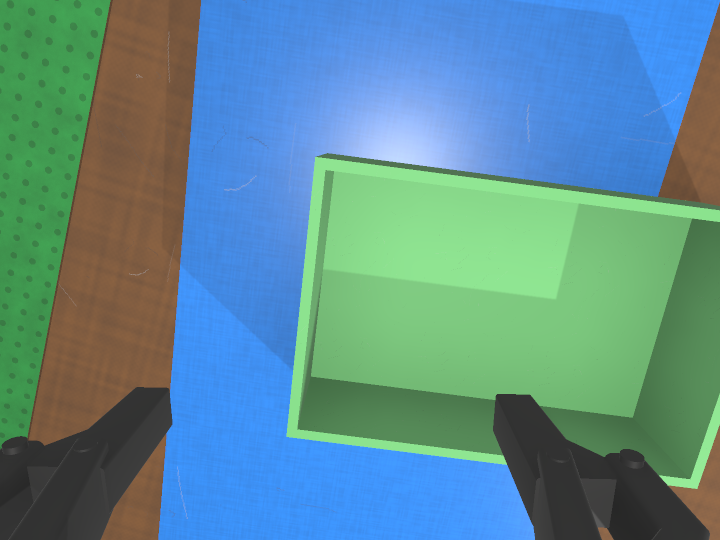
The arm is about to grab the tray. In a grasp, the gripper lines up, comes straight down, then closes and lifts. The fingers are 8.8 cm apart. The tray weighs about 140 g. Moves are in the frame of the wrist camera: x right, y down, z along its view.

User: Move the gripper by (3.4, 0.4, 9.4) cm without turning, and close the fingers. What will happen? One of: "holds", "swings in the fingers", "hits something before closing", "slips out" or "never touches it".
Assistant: hits something before closing
